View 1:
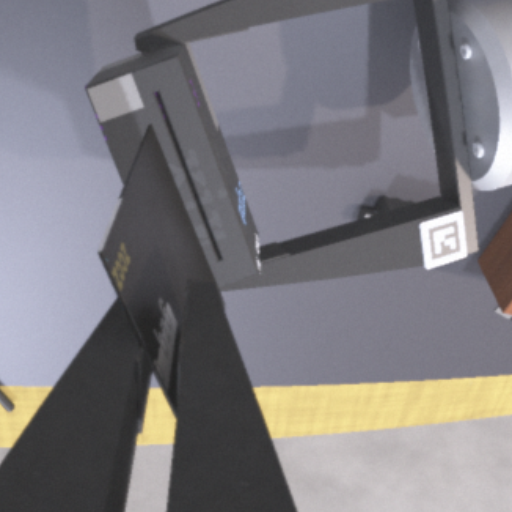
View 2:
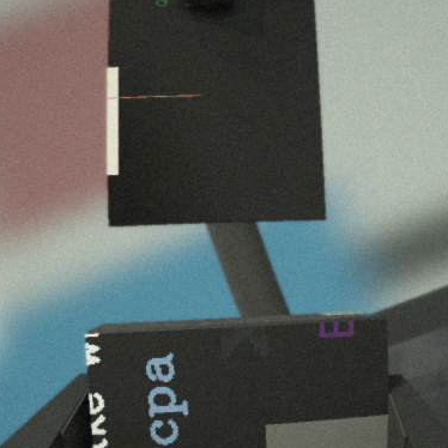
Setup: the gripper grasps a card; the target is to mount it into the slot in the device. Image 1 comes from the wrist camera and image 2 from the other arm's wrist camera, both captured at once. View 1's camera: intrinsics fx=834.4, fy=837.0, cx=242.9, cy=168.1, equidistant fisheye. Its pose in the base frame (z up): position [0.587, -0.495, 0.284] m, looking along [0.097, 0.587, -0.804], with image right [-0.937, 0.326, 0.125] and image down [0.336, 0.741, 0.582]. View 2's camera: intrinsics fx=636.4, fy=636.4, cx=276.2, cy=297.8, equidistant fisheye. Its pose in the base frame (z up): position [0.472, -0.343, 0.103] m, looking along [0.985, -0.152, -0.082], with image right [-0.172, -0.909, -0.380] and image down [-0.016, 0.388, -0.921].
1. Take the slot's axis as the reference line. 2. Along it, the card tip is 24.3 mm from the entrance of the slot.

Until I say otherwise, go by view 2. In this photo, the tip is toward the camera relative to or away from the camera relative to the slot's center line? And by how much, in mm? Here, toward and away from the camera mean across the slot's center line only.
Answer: Toward, 0.3 mm
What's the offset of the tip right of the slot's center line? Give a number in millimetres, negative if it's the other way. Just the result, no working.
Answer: -3.3
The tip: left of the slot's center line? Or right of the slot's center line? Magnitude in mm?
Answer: Left, 3.3 mm
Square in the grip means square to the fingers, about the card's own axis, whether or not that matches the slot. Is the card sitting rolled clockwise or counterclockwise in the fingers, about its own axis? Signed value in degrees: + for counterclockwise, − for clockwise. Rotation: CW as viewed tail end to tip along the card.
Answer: 22.1
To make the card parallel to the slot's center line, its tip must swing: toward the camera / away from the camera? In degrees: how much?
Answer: Toward, 0.5°
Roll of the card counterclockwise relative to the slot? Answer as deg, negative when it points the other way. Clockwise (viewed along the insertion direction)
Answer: 1.0
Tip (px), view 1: (188, 217)
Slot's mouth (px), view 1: (188, 178)
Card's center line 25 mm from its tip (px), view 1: (182, 253)
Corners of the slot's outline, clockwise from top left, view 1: (155, 96), (159, 94), (220, 256), (216, 257)
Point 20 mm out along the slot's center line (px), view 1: (184, 200)
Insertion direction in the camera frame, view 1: [0.00, -0.29, 0.96]
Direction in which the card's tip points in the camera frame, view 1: [-0.01, -0.29, 0.96]
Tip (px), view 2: (218, 223)
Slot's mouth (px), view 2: (236, 321)
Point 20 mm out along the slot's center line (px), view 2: (232, 239)
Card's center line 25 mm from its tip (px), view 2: (215, 123)
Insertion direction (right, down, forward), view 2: [0.04, 1.00, 0.02]
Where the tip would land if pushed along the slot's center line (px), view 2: (222, 321)
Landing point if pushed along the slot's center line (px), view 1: (192, 188)
